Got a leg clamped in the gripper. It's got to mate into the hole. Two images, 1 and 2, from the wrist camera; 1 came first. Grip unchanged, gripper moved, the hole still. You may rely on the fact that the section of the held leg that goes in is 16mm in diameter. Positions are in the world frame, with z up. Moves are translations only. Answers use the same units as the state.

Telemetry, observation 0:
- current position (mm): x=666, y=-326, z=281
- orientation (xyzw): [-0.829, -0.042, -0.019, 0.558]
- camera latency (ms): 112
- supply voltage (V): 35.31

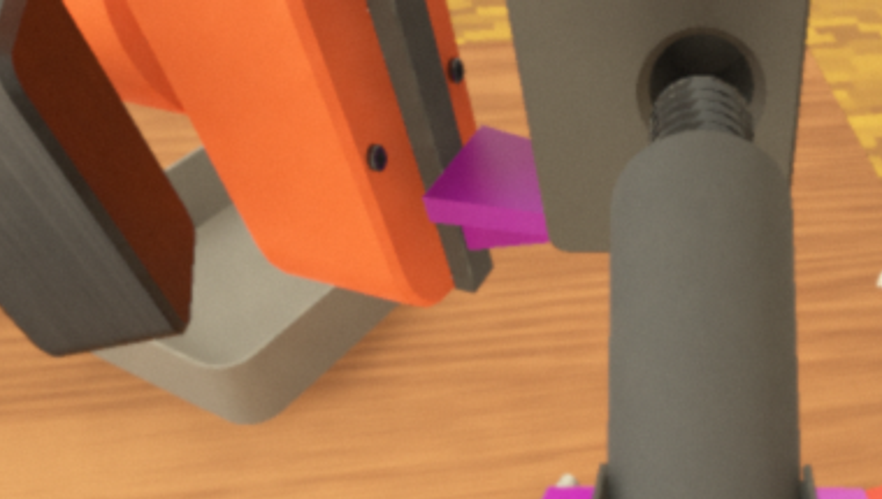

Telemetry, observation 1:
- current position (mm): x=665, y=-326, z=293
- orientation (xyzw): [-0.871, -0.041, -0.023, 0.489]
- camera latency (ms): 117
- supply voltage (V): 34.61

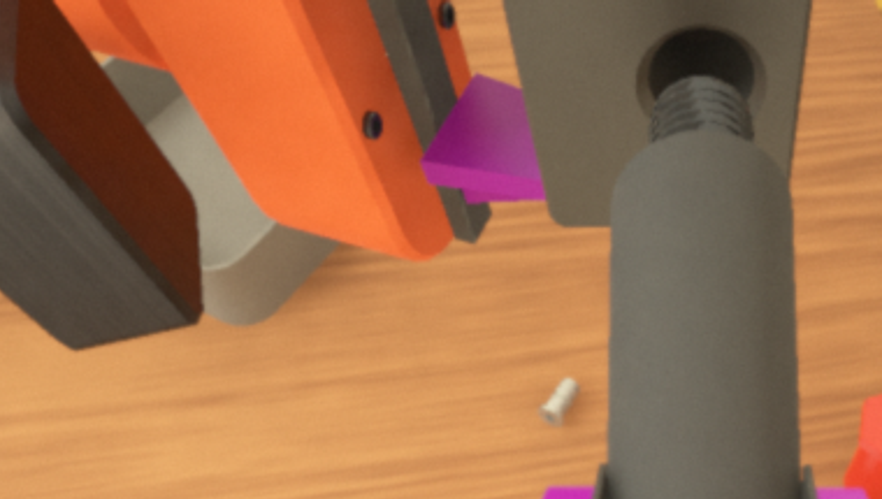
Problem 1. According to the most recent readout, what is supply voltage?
34.61 V
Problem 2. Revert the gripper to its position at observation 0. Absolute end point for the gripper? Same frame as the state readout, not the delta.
x=666, y=-326, z=281
